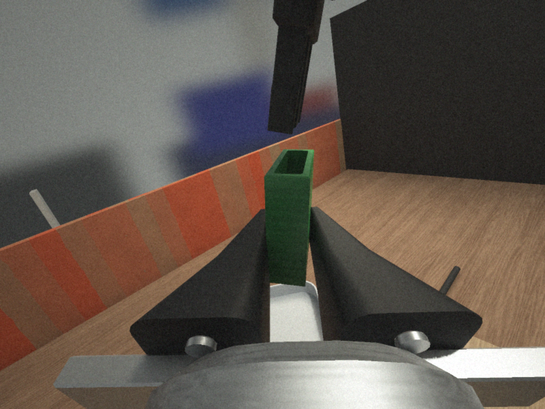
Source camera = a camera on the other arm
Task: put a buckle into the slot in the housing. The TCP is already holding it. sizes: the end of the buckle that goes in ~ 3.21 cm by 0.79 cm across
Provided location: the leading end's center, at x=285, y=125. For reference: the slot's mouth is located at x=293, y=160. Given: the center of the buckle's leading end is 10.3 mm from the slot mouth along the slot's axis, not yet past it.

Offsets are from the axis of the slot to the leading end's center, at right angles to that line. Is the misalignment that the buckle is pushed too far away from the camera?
Yes
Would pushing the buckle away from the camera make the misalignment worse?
Yes
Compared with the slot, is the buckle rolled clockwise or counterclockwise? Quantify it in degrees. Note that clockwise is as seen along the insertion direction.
0°
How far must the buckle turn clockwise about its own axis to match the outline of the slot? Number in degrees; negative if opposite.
0
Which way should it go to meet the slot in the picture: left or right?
Right
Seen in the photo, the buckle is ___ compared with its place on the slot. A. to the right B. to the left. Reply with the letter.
B
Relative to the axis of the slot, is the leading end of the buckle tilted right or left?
Left
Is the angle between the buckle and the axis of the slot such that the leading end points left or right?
Left
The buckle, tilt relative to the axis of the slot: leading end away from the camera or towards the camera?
Away
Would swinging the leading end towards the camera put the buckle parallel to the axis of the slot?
Yes
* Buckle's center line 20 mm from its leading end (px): x=294, y=62
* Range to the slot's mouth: 8.6 cm
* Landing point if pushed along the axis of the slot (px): x=285, y=153
